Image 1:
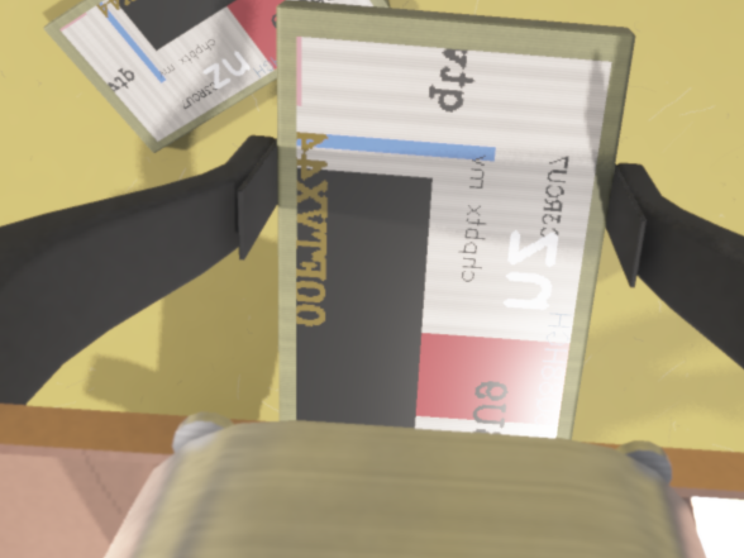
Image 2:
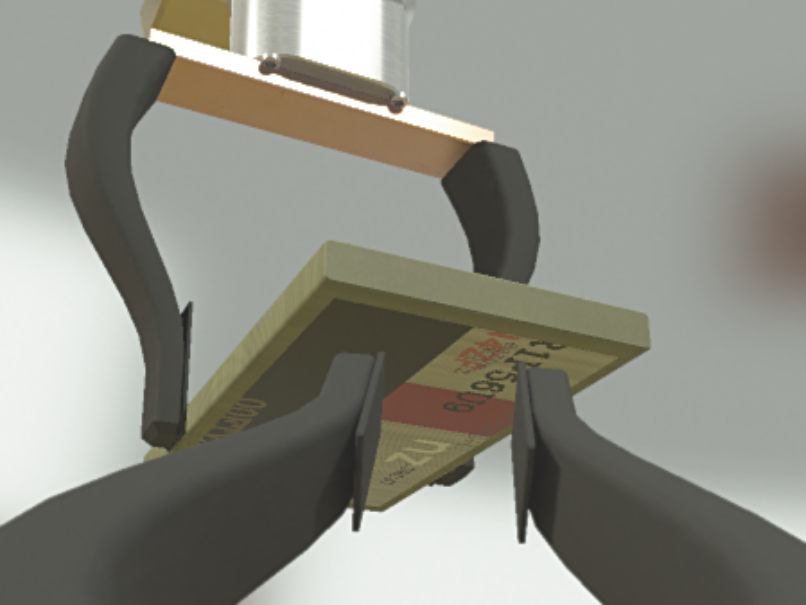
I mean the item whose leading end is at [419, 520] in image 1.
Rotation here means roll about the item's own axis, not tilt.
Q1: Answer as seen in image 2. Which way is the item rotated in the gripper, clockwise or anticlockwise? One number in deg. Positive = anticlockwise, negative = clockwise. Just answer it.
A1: 0
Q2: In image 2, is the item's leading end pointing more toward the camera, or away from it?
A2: toward
